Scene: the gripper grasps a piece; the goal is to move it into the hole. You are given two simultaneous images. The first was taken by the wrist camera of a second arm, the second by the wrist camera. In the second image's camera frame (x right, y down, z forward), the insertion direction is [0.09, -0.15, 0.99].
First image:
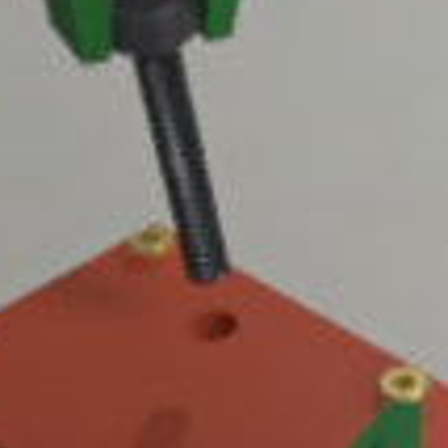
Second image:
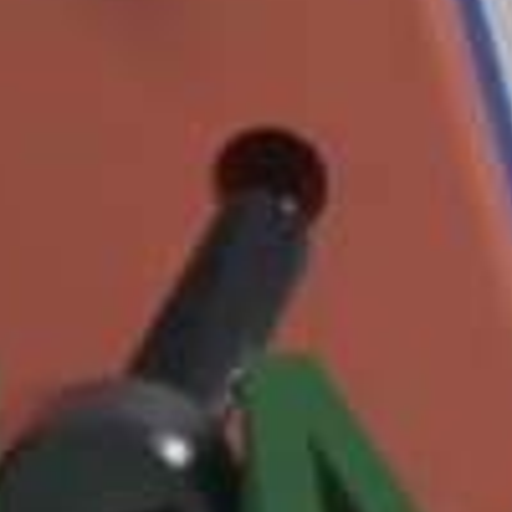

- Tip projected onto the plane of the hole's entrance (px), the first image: (216, 329)
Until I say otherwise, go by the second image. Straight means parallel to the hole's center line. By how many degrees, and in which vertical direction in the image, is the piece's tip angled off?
5° up
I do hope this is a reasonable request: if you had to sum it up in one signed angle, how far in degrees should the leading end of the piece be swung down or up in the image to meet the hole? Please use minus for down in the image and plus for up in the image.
-5°
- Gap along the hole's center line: 9.6 mm
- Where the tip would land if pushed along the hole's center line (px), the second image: (269, 202)
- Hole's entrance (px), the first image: (212, 325)
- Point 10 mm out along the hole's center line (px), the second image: (259, 224)
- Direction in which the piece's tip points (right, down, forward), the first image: [0.03, 0.76, 0.65]
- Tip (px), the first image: (208, 271)
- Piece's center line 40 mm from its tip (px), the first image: (147, 14)
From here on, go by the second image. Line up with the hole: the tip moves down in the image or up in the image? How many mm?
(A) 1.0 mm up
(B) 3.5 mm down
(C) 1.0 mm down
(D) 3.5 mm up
A
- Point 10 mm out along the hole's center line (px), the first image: (204, 264)
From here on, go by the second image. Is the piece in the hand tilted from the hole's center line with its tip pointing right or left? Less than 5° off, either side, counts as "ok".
Right
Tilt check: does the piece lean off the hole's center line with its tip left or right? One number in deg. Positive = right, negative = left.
+6
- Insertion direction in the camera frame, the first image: [-0.02, 0.83, 0.55]
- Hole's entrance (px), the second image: (268, 185)
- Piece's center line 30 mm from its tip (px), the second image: (157, 432)
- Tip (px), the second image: (260, 241)
